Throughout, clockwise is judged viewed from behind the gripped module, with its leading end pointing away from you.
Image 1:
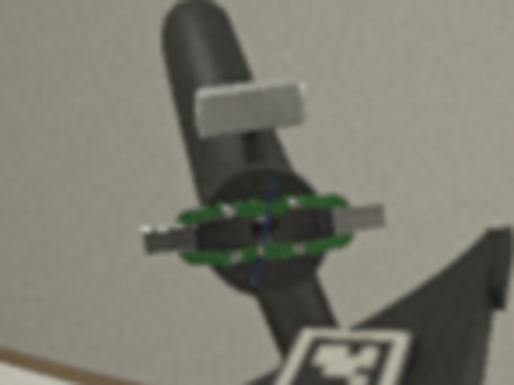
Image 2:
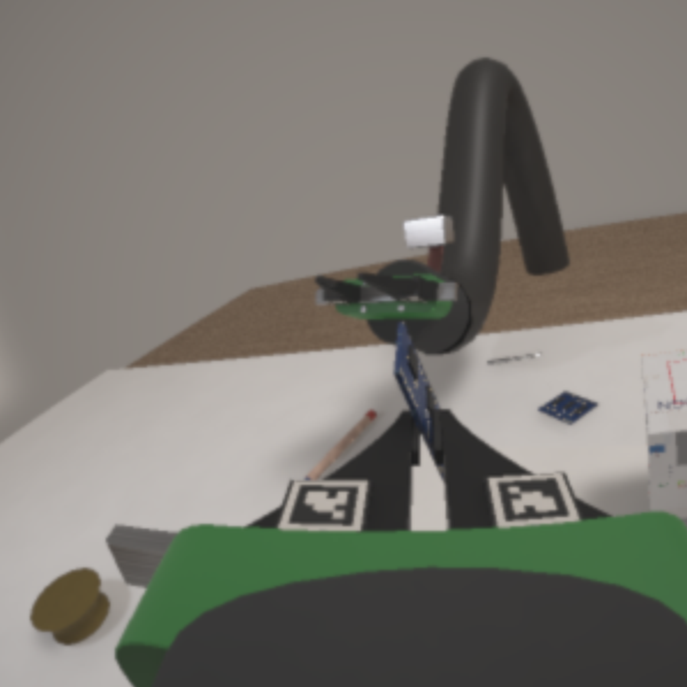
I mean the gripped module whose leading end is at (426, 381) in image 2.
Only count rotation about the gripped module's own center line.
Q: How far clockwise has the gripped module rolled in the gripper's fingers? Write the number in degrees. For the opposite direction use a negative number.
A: -20
